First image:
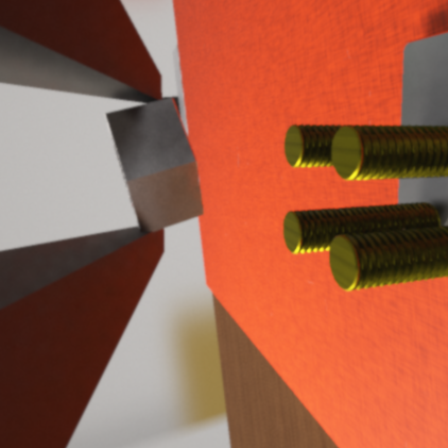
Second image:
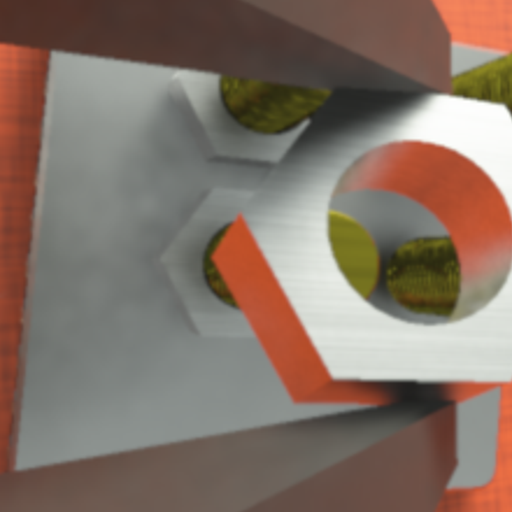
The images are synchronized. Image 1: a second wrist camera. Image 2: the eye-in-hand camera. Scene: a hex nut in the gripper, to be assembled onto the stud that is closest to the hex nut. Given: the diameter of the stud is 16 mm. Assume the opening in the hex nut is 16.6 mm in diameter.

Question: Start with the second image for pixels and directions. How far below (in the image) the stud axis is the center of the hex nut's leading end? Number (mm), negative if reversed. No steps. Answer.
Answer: 0.1
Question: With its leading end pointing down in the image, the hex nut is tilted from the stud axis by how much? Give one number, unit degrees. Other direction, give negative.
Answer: 15
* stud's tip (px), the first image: (344, 152)
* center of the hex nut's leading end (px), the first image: (182, 154)
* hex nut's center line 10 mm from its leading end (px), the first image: (138, 166)
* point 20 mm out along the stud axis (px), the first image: (278, 153)
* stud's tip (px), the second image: (324, 266)
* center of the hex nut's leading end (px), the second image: (379, 270)
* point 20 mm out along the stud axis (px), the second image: (367, 267)
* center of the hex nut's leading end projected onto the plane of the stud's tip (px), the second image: (274, 267)
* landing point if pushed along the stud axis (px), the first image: (357, 152)
